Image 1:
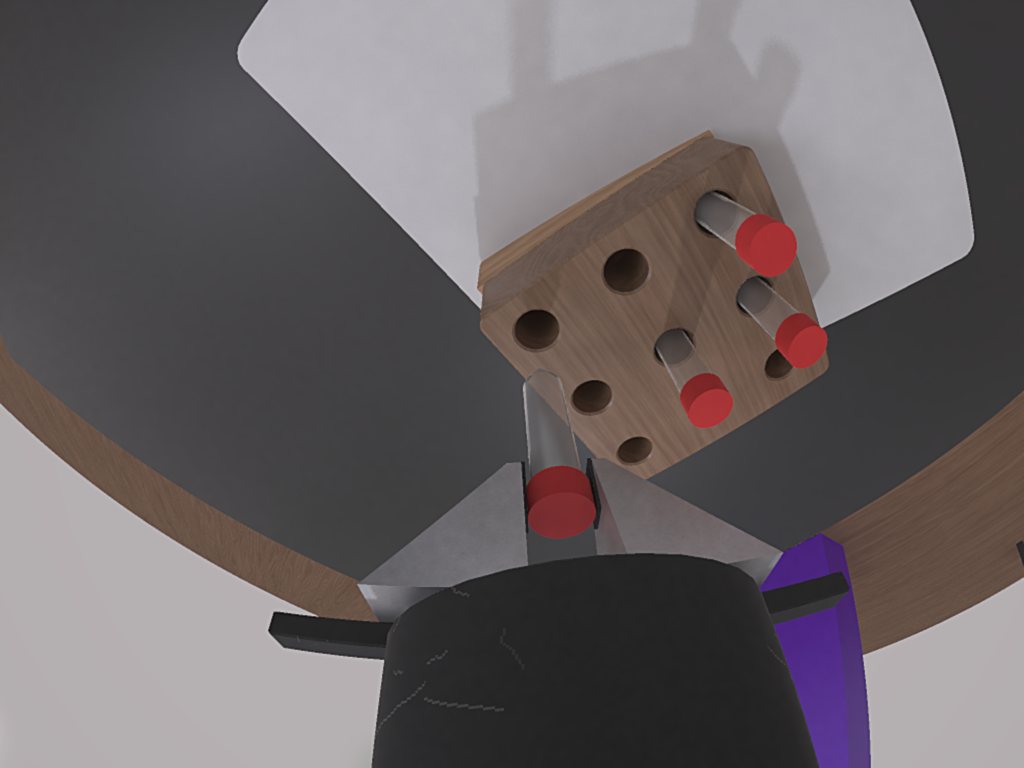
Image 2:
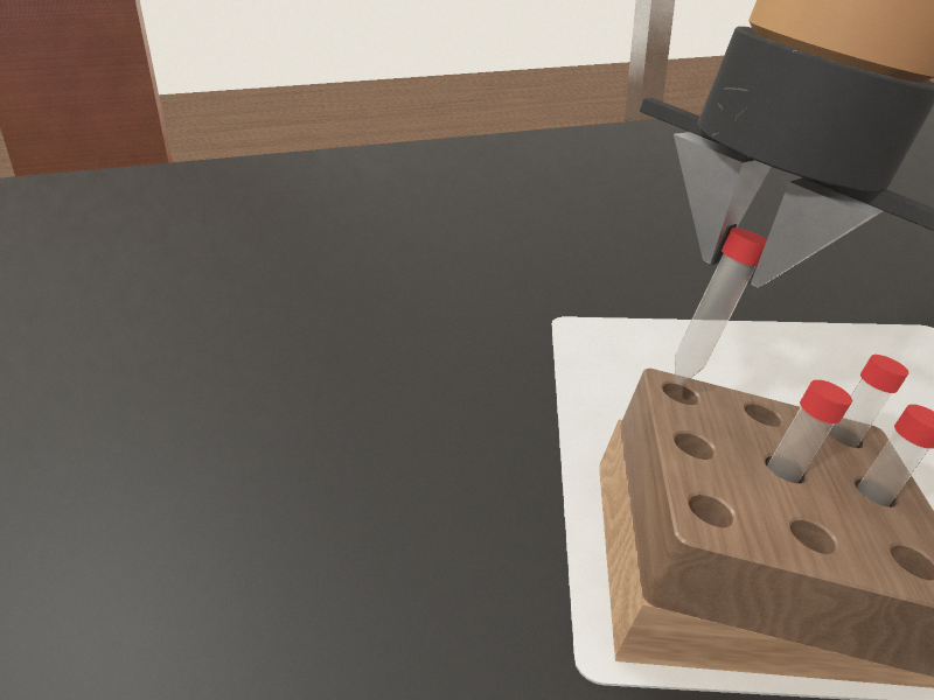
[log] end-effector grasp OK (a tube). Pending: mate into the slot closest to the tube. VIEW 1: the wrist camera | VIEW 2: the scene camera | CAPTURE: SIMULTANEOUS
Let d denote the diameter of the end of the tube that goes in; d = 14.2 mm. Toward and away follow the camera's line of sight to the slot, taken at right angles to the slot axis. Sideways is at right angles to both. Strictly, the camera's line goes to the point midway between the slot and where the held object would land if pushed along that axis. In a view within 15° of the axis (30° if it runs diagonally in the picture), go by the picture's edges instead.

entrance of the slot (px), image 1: (537,330)
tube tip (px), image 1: (540,371)
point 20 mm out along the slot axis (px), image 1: (541,357)
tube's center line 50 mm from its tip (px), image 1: (553,454)
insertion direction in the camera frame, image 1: [-0.02, -0.57, 0.82]
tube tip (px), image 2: (678,383)
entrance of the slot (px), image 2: (681,392)
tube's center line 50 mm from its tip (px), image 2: (725,288)
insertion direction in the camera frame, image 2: [-0.22, 0.83, 0.51]
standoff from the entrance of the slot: 10.2 mm
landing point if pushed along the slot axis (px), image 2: (670,400)
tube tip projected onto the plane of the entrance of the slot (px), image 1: (538,357)
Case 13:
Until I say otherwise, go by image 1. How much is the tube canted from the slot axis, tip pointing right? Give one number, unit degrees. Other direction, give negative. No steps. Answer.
-1
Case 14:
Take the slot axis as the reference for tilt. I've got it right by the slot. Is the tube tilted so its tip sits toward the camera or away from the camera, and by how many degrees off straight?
Tip away from the camera, 4°
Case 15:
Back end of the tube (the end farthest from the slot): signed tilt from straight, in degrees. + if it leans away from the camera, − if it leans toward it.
-4°
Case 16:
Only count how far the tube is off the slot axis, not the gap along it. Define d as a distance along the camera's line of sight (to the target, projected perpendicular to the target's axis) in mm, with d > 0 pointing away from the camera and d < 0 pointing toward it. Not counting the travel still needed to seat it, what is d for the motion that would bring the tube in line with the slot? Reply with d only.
-12.1
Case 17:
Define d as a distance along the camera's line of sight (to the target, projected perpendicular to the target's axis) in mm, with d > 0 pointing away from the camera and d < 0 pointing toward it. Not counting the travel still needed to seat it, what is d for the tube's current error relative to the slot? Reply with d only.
12.1
